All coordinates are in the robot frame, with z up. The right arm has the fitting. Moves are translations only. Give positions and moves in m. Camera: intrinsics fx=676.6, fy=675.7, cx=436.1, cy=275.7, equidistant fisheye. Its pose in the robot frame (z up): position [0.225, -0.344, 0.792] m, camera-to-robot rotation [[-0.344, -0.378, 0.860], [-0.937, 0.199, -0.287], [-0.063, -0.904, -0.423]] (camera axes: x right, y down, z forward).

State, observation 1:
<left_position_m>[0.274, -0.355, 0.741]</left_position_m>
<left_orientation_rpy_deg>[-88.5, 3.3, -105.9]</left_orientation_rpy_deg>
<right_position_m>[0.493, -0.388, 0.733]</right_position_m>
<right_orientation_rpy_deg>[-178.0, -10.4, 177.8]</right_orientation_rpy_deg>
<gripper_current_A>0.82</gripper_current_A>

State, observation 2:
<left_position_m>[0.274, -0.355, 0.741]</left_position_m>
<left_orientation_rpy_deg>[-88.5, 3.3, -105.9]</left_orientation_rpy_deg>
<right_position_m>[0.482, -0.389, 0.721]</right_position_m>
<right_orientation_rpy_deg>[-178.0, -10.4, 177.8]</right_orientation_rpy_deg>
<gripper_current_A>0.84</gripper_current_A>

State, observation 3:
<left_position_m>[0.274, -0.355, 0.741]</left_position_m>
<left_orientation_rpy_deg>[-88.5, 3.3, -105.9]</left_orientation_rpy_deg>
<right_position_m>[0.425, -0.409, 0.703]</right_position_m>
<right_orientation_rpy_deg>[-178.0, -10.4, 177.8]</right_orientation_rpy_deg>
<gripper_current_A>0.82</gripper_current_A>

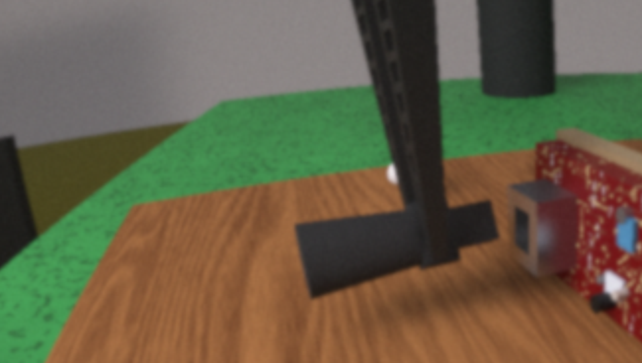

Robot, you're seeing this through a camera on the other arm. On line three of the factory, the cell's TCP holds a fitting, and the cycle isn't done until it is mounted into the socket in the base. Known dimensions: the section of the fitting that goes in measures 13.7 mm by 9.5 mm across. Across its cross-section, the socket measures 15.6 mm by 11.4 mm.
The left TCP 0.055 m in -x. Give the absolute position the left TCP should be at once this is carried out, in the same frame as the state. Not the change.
[0.219, -0.355, 0.741]

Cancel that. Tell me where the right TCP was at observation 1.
[0.493, -0.388, 0.733]
